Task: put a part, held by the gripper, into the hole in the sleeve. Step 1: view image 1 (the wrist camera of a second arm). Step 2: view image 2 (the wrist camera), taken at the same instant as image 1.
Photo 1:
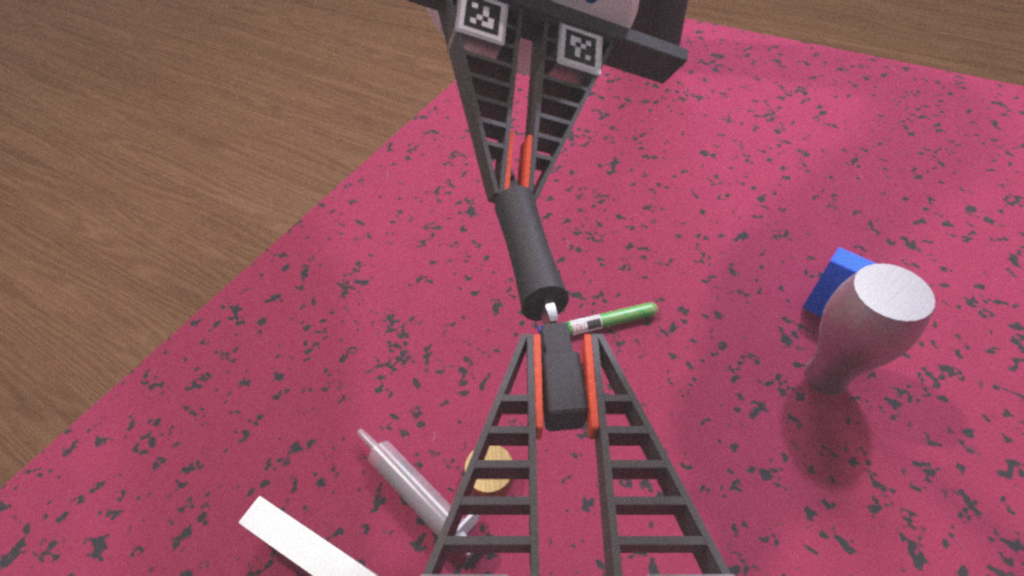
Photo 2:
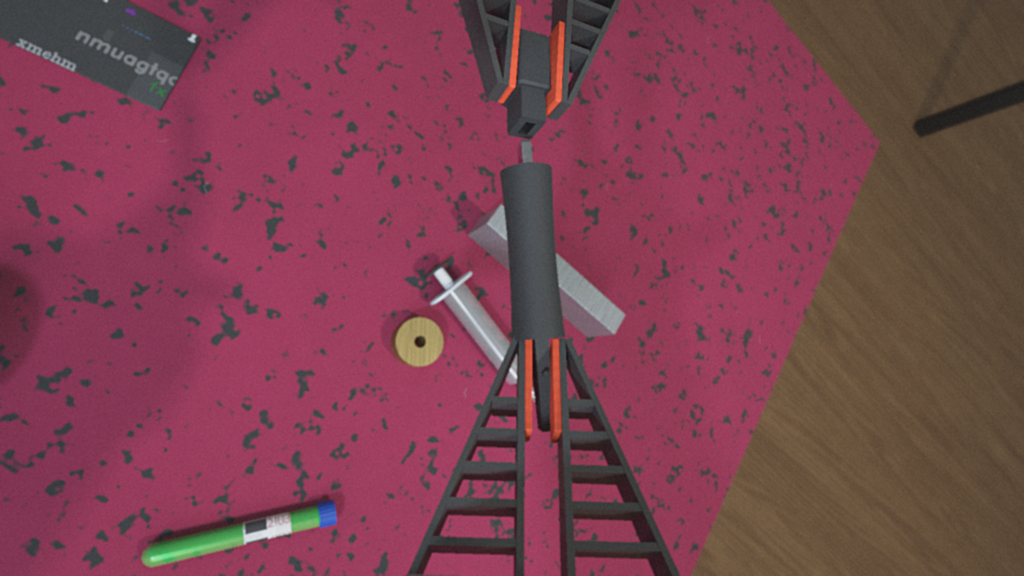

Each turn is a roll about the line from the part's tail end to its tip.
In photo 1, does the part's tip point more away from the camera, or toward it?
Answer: toward

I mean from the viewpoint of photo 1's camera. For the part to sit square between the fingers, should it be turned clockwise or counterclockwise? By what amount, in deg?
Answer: clockwise, 8°
